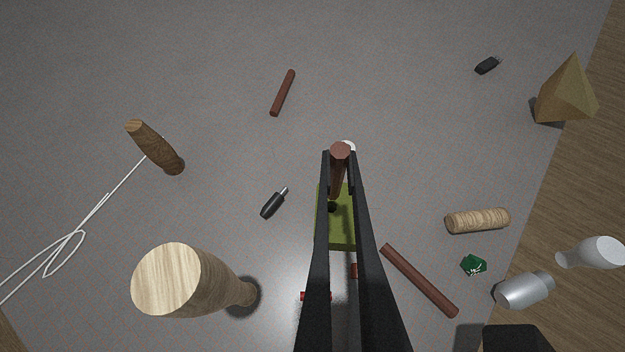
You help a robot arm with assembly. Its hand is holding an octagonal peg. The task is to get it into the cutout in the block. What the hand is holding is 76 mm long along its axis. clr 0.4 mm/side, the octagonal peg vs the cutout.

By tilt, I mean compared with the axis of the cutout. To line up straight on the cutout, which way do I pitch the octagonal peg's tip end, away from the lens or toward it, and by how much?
Toward the lens, 6°
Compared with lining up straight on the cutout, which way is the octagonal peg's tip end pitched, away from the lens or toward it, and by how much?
Away from the lens, 6°
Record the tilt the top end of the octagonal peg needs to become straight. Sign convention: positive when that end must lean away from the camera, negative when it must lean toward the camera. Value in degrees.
6°
